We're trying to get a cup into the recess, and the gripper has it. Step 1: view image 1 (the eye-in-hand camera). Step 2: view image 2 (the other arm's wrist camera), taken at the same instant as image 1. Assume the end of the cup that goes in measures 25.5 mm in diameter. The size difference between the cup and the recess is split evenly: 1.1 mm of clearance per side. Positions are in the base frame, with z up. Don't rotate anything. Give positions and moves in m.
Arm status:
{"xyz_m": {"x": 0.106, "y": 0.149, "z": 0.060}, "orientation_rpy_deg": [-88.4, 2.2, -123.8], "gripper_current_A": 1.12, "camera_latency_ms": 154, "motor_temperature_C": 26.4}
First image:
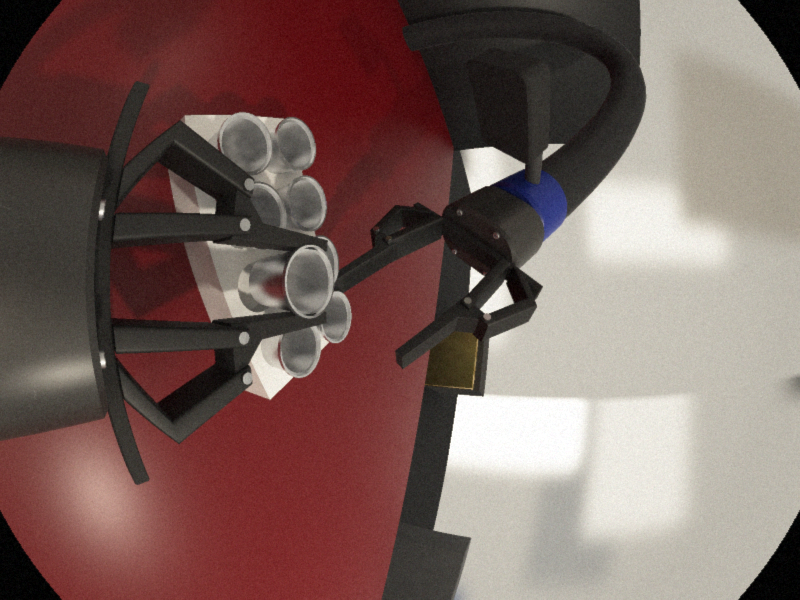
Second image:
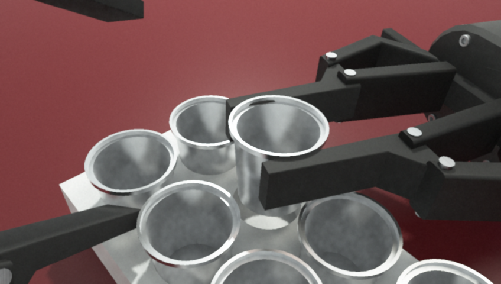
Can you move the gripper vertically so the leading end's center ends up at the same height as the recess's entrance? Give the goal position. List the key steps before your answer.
Now at {"x": 0.106, "y": 0.149, "z": 0.060}
Move by {"x": 0.000, "y": 0.000, "z": -0.009}
x: 0.106 + 0.000 = 0.106
y: 0.149 + 0.000 = 0.149
z: 0.060 - 0.009 = 0.051
=> {"x": 0.106, "y": 0.149, "z": 0.051}
